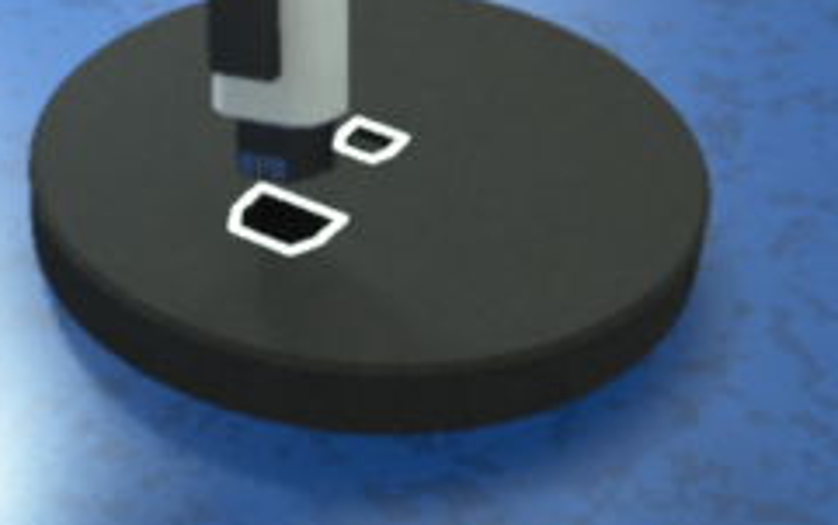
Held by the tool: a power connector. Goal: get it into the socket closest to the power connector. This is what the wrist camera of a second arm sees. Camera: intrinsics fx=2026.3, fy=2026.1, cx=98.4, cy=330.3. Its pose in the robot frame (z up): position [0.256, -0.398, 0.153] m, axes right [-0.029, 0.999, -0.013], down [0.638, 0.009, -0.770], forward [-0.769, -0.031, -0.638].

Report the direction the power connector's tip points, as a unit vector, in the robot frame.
[0.29, 0.04, -0.96]

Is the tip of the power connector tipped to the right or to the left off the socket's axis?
Right

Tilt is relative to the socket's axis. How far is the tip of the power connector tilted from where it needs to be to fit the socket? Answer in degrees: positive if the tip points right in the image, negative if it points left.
+4°

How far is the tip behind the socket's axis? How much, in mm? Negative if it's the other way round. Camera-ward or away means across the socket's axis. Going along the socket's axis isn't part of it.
-1

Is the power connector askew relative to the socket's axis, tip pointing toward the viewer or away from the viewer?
Toward

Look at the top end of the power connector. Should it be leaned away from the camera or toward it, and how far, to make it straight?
Toward the camera, 17 degrees

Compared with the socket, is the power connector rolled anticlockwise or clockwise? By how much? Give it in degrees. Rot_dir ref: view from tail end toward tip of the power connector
2° clockwise

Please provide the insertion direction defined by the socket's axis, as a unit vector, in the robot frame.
[0.00, 0.00, -1.00]

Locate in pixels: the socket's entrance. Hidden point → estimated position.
x=281, y=220

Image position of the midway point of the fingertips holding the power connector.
x=277, y=63

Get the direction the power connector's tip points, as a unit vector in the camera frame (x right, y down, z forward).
[0.05, 0.92, 0.38]

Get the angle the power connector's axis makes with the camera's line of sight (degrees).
72

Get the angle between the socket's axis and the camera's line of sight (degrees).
54

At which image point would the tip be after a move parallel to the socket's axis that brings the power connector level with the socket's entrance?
x=278, y=223

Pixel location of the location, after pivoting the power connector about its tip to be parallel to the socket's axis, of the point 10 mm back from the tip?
x=284, y=118

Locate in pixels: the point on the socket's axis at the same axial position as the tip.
x=284, y=167
